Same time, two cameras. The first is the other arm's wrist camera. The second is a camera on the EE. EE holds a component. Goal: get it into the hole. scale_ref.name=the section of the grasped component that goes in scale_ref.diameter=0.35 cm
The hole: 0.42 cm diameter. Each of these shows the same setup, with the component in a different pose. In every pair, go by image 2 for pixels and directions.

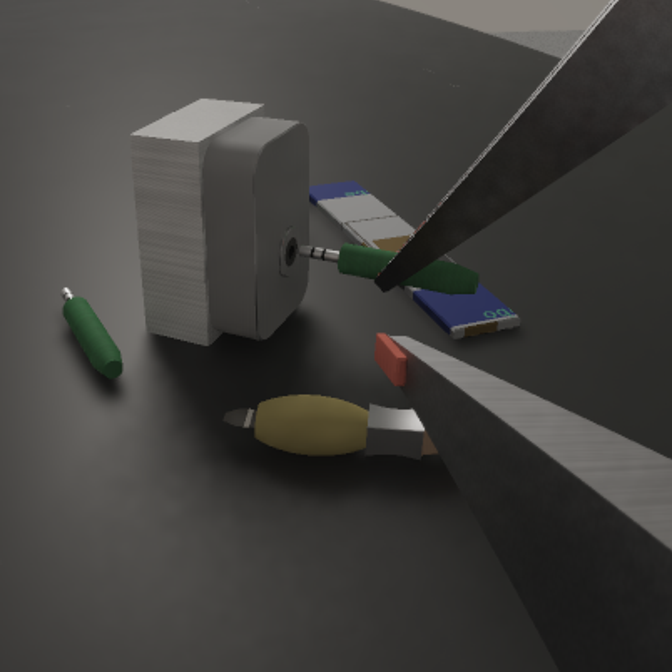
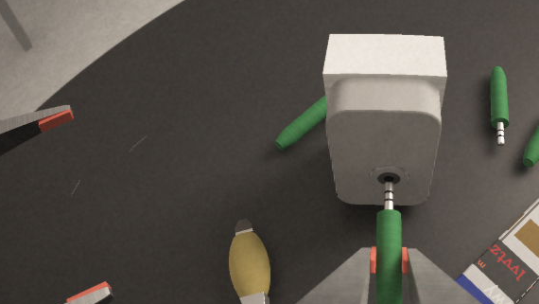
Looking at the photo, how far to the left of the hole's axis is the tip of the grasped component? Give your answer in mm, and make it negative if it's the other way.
0.0
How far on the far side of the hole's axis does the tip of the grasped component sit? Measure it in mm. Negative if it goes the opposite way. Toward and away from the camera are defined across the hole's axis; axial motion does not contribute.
-1.1
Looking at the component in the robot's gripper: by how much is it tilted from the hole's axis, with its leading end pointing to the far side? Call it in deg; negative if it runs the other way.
0

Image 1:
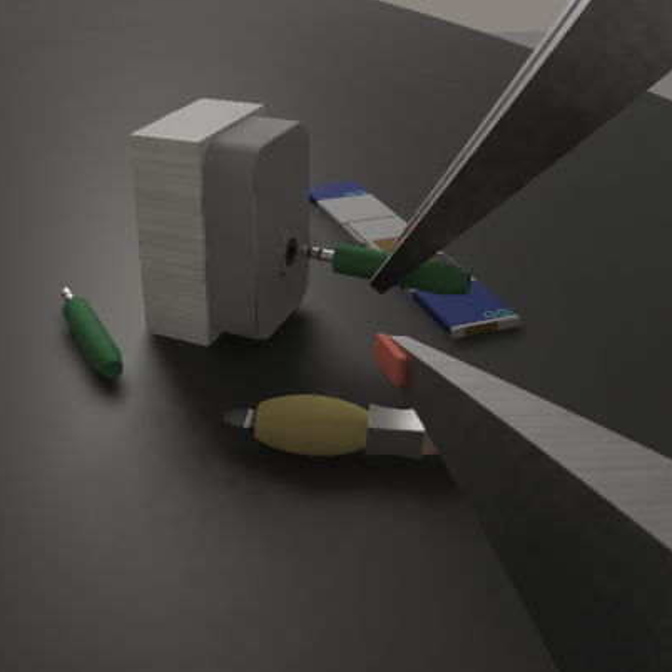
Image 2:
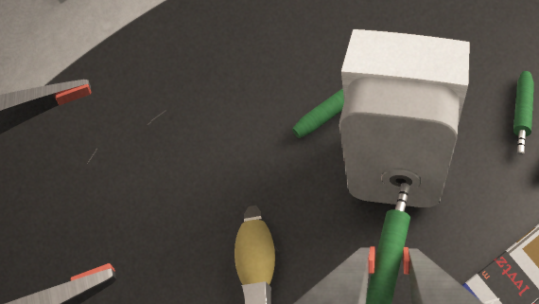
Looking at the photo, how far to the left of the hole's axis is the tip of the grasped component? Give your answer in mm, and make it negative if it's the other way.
-2.0
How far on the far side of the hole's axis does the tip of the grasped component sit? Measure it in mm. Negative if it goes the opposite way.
-0.1
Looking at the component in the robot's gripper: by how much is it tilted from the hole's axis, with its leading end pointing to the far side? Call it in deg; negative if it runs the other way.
+2
